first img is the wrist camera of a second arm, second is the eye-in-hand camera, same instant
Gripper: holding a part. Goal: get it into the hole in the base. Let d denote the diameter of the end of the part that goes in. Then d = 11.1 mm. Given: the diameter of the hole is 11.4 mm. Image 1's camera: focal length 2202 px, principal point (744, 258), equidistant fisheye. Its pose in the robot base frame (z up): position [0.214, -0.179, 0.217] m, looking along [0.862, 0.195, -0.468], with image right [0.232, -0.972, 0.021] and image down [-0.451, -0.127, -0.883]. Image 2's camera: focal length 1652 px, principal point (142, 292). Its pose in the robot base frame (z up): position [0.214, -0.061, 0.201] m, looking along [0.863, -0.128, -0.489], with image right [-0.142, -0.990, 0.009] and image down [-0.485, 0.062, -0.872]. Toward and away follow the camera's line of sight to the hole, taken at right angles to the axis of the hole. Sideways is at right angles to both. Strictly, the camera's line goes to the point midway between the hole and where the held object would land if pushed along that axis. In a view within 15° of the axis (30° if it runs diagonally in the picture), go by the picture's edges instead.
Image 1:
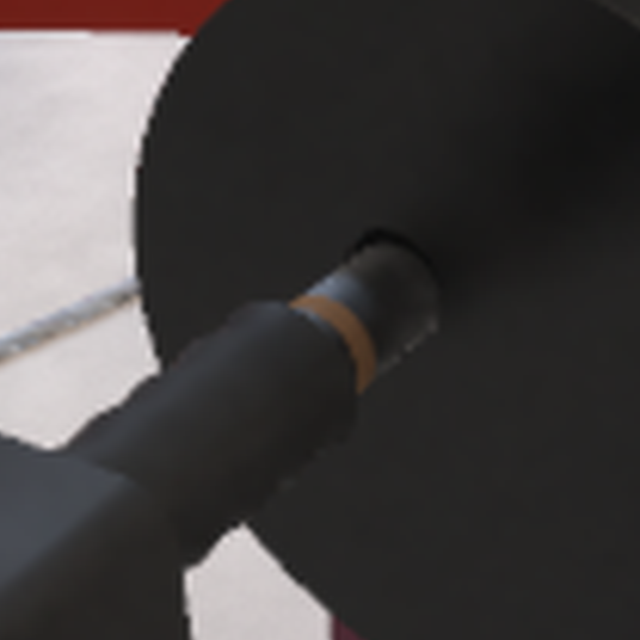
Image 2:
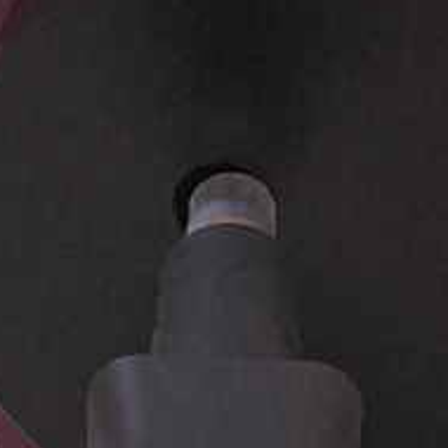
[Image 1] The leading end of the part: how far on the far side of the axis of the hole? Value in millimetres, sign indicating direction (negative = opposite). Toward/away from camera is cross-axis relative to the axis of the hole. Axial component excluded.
-1.3
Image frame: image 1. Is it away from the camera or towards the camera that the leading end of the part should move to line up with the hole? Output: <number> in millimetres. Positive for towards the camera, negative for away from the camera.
-1.3
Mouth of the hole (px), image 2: (219, 205)
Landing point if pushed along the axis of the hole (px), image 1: (406, 284)
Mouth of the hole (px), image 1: (392, 281)
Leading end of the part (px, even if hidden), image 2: (231, 210)
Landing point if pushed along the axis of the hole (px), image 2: (232, 205)
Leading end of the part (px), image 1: (398, 290)
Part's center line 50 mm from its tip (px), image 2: (223, 429)
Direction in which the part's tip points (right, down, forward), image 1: [0.43, -0.42, 0.80]
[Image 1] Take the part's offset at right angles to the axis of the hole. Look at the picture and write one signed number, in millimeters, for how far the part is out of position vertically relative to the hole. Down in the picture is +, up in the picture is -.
+1.1 mm
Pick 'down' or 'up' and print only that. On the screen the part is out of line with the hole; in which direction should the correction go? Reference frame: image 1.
up
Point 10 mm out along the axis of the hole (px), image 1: (339, 323)
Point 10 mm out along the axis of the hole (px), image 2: (217, 241)
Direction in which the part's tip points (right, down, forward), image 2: [0.06, -0.49, 0.87]
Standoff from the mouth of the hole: 1.4 mm
